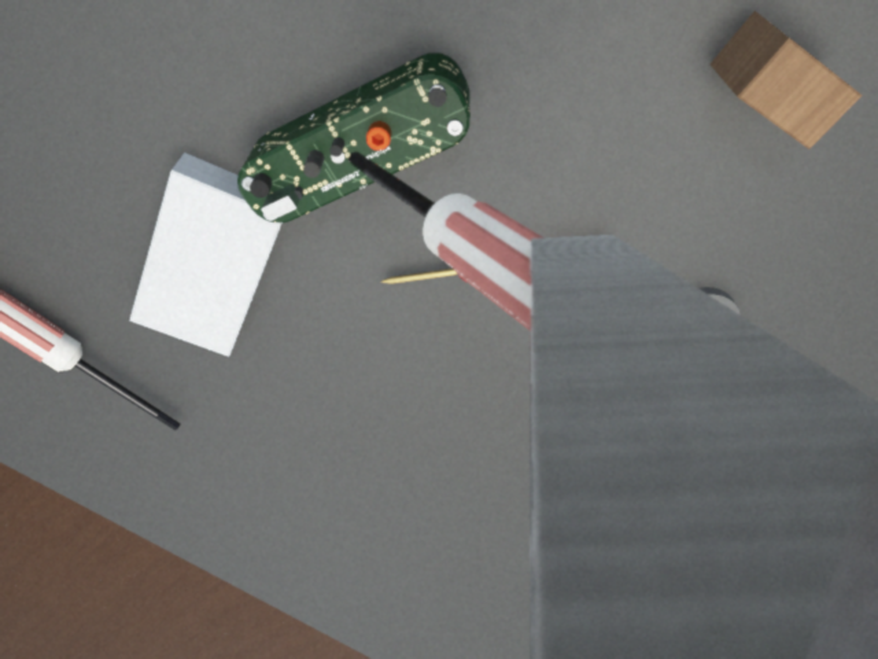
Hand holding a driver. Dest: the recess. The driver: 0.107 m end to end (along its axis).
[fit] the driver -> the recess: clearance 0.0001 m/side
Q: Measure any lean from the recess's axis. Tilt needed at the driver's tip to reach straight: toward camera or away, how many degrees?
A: Toward, 15.4°
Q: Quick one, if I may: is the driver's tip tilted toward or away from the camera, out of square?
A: Away
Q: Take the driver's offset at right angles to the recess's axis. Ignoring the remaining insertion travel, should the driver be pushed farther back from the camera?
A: Yes.
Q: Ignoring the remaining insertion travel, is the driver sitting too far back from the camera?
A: No.
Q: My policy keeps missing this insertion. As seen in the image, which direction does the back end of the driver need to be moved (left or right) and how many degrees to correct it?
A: Left, 26.8 degrees
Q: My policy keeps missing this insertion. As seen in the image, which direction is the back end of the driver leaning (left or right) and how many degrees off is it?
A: Right, 26.8 degrees
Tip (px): [354, 158]
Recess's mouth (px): [378, 139]
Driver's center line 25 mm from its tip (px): [398, 188]
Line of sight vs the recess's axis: 23.0 degrees
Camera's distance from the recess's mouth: 21.5 cm
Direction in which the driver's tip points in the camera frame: [-0.48, -0.44, 0.76]
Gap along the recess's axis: 23.9 mm
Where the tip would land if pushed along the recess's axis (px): [364, 122]
